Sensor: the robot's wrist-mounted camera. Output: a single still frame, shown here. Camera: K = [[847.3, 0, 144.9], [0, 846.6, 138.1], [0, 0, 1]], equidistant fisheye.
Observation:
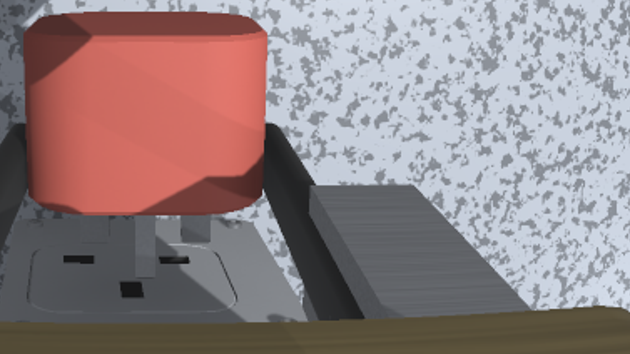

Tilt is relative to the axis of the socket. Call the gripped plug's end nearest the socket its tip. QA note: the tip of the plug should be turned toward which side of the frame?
Left

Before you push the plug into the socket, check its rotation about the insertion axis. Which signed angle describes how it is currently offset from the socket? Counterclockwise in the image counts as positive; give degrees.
-5°

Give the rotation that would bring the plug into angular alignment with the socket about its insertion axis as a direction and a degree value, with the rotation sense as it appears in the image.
anticlockwise 5 deg

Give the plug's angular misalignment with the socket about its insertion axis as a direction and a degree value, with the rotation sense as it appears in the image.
clockwise 5 deg

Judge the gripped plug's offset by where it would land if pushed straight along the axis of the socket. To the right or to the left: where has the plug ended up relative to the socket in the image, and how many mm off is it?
To the right, 3.3 mm

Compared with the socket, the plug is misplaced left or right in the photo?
Right

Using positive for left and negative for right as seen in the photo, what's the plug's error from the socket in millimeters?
-3.3 mm

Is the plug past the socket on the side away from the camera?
No

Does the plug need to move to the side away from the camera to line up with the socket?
Yes
